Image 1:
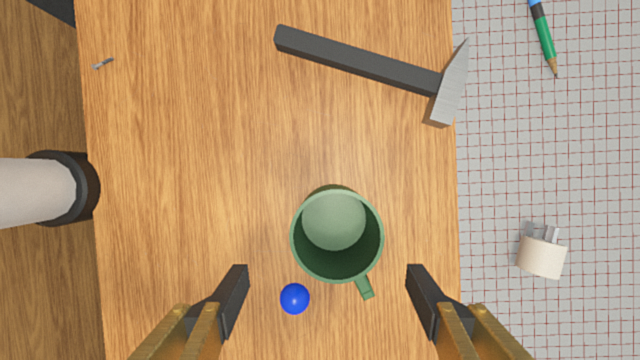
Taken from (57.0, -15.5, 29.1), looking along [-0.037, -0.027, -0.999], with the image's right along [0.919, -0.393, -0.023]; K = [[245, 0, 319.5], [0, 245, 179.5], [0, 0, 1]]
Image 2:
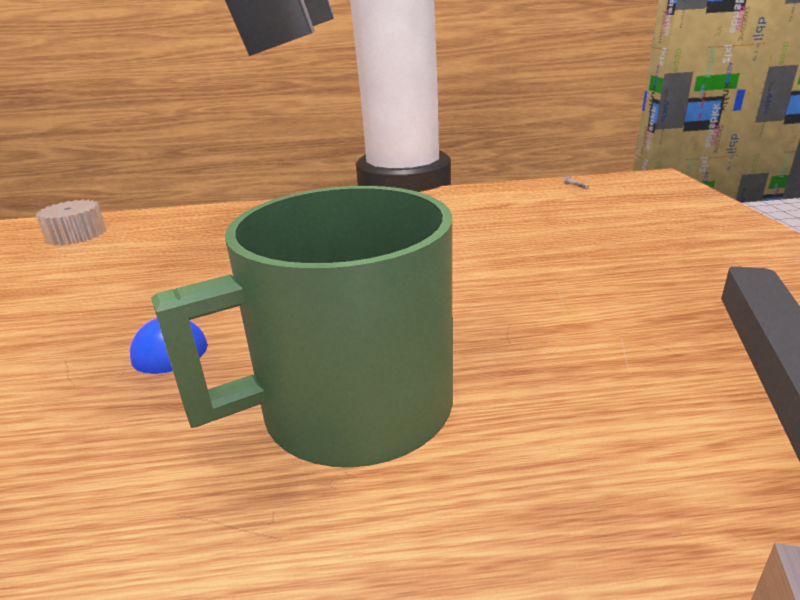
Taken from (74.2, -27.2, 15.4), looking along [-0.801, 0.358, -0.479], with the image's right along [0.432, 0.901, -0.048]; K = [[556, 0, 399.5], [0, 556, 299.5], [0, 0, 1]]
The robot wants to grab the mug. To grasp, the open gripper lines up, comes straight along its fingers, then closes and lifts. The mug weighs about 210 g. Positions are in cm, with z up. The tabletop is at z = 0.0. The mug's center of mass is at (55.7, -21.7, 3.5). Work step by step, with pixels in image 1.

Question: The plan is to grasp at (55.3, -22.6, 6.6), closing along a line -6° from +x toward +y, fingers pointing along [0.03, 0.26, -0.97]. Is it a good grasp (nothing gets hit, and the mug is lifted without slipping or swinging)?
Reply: Open fingertips: (290, 262) and (388, 233)
Their height above the table: 6.6 cm
Way in: clear.
The fingers overlap it by 2.0 cm from their tips.
Width at the pads: 7.9 cm
Once gripped, the pads press on it about 10° from head-on.
Weight: about 210 g
Center of mass: (337, 229)
The pads can hold that.
Answer: Yes.
